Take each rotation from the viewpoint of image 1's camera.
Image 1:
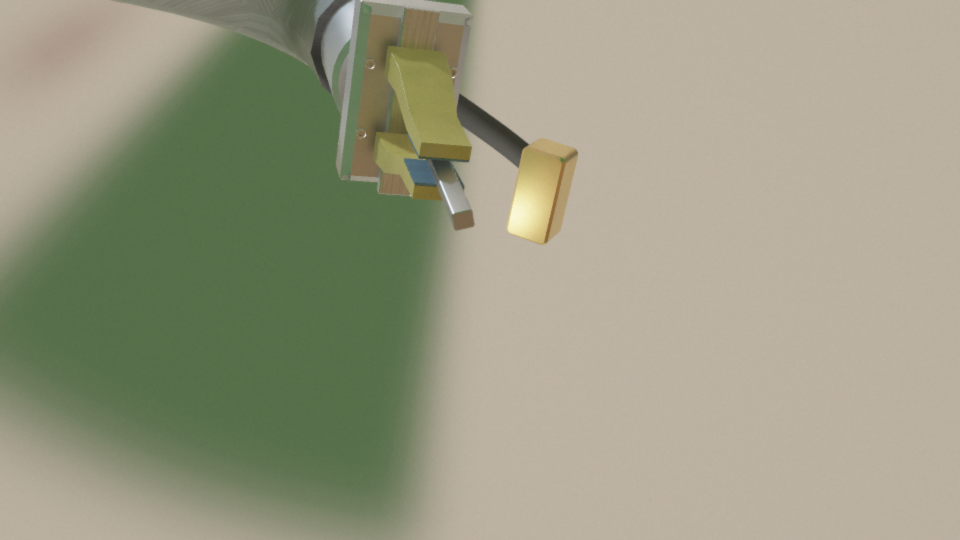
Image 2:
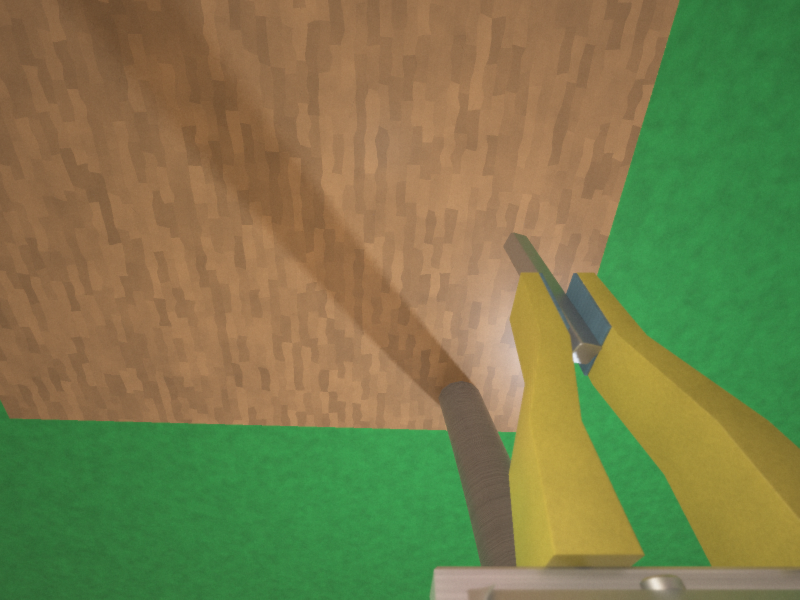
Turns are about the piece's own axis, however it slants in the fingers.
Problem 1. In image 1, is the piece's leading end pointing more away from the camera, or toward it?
Toward

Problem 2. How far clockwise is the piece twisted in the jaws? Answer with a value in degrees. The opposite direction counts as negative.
-19

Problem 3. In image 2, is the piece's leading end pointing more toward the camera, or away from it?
Away

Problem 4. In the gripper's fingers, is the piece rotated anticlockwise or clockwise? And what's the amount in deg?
Anticlockwise, 19°
